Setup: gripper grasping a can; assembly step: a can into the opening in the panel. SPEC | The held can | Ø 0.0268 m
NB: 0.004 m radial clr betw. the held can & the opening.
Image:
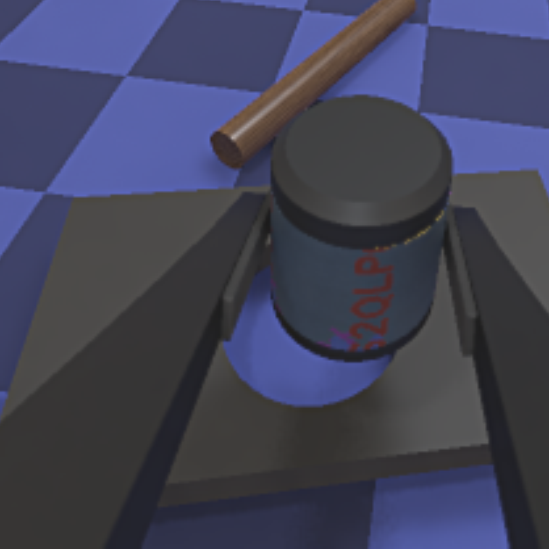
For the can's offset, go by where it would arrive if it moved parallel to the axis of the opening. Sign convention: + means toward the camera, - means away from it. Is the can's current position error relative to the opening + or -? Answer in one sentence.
The error is +.
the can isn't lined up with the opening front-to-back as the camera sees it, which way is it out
forward, toward the camera
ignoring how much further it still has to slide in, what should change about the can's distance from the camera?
make it farther
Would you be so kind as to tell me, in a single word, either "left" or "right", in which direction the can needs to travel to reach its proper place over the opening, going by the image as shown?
left
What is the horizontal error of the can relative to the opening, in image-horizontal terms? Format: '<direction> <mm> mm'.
right 7 mm
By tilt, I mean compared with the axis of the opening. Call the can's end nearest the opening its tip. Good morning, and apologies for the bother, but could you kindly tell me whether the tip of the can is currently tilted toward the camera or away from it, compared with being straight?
Toward
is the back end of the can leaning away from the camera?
yes
